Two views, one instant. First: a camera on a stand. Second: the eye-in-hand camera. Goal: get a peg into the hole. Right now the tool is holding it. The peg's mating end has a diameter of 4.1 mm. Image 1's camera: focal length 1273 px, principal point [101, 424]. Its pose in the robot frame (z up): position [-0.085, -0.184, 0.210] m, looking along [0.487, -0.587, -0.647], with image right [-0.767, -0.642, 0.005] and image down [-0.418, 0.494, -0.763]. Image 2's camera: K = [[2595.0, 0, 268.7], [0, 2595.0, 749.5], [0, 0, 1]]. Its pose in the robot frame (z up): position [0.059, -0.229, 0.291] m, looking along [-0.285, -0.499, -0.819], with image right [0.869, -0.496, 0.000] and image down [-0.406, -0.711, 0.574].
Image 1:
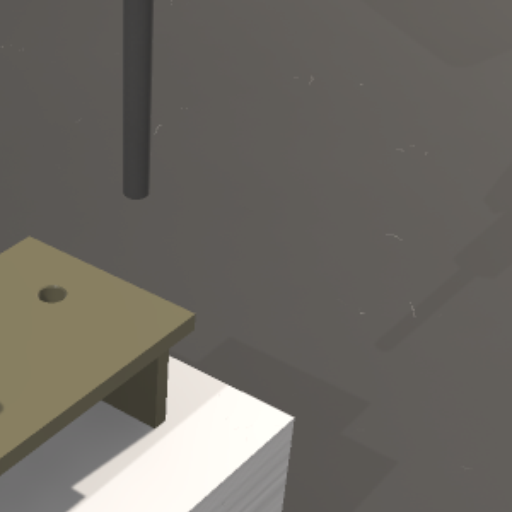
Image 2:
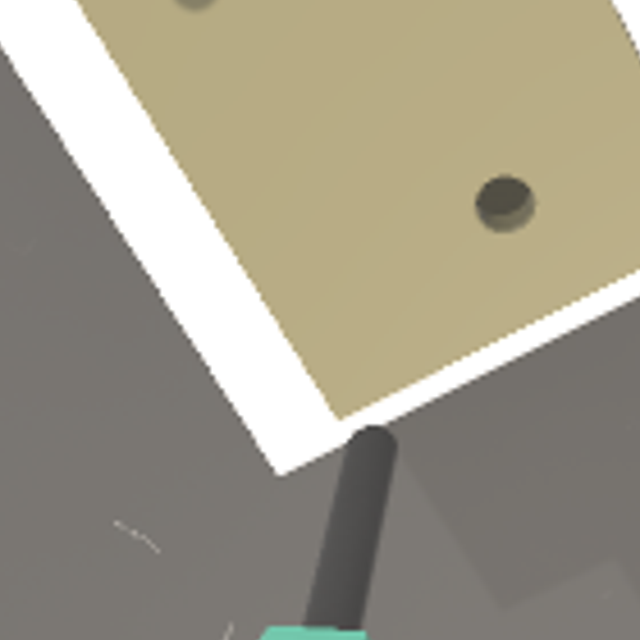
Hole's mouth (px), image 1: [51, 293]
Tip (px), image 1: [136, 192]
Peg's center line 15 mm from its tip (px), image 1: [137, 107]
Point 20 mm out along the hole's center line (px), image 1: [49, 187]
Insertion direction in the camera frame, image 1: [0.00, 0.76, 0.65]
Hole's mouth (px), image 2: [504, 204]
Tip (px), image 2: [372, 448]
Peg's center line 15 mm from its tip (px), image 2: [353, 534]
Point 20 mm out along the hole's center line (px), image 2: [524, 310]
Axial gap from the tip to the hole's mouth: 23.4 mm
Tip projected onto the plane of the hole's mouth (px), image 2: [363, 315]
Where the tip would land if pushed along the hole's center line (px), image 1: [132, 319]
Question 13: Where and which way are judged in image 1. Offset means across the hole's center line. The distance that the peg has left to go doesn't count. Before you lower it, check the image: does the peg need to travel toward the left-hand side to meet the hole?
Yes
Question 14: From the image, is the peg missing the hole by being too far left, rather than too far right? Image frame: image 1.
No
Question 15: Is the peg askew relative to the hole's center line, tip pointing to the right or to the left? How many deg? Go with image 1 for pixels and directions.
1° right
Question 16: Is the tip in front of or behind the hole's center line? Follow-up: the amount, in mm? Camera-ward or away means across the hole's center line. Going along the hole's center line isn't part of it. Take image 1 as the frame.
7.3 mm in front
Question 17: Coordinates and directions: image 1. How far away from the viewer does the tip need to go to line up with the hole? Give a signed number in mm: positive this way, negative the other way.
7.3
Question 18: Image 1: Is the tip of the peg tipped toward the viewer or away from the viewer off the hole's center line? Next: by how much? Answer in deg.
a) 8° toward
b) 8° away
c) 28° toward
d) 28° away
b
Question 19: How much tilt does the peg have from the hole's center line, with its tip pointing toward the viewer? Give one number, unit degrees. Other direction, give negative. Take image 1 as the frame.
-8
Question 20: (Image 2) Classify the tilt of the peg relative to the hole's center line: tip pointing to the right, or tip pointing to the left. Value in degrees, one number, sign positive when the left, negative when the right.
-7
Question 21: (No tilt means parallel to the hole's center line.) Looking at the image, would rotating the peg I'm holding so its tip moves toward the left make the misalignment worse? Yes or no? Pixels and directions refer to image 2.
No
